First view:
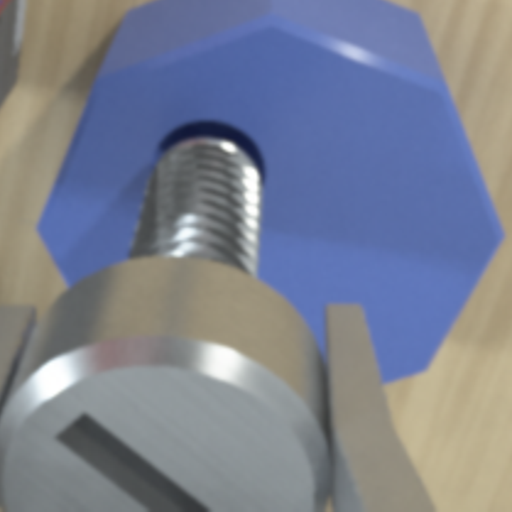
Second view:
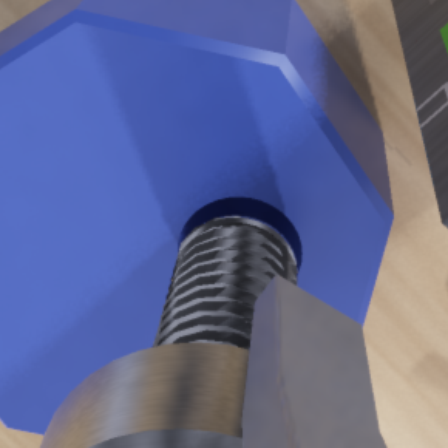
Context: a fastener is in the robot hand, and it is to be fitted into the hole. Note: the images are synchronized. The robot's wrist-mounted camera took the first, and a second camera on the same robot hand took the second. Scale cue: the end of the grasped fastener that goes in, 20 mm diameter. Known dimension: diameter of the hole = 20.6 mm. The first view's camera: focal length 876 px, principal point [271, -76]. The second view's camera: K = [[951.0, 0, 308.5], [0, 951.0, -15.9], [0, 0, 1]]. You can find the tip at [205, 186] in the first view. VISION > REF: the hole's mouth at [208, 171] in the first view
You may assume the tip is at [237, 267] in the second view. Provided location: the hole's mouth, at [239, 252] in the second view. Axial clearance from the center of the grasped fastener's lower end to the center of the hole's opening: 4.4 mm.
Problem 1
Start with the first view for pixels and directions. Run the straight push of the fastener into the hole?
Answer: Yes. It's lined up and straight, so push it straight in.
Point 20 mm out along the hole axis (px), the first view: [197, 241]
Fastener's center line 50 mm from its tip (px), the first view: [169, 424]
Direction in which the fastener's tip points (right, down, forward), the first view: [0.01, -0.28, 0.96]
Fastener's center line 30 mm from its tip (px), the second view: [216, 398]
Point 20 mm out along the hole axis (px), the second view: [227, 329]
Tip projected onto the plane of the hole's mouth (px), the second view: [239, 252]
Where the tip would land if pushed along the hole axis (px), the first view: [207, 172]
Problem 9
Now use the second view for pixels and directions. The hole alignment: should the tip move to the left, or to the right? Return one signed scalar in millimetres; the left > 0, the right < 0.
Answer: 0
